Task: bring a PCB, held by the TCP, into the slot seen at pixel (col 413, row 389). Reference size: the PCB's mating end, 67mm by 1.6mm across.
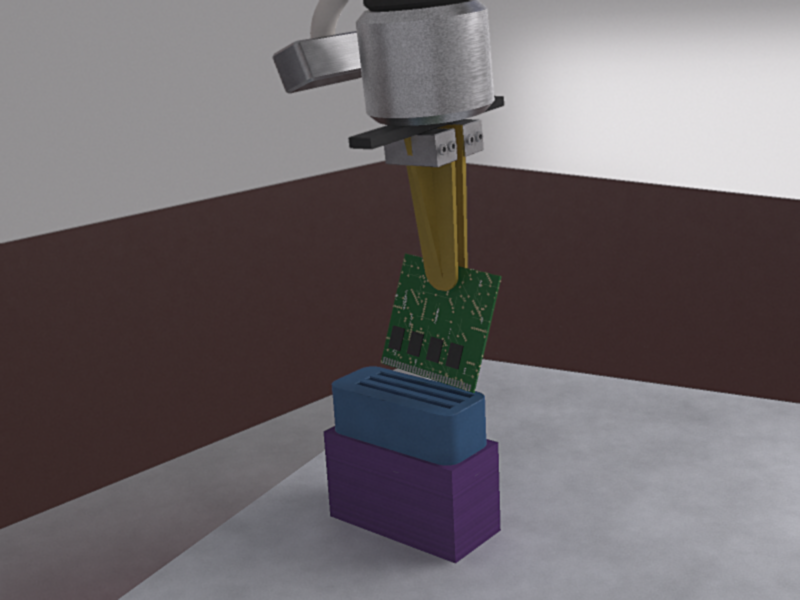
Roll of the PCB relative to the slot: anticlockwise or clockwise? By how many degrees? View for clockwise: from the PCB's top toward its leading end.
0°
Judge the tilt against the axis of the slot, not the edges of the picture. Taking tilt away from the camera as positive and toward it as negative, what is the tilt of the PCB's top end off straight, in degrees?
+13°
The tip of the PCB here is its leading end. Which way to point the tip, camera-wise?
Away from the camera.
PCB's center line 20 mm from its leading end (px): (433, 343)
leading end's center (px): (426, 377)
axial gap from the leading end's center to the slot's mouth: 9.7 mm
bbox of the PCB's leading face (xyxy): [382, 363, 472, 392]
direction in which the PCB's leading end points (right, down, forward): [-0.22, 0.97, 0.07]
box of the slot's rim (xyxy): [365, 376, 463, 402]
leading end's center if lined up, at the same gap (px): (412, 373)
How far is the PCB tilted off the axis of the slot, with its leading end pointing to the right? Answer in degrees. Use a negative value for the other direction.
-15
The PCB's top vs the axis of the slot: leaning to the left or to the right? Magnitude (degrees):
15° right
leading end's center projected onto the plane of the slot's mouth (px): (426, 393)
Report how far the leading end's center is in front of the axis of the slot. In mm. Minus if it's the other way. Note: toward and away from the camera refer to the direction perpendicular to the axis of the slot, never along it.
7.5
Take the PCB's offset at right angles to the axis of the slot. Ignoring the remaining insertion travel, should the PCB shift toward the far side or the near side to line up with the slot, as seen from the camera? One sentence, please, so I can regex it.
It should shift toward the far side.
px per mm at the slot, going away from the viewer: 0.6
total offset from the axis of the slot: 10.8 mm
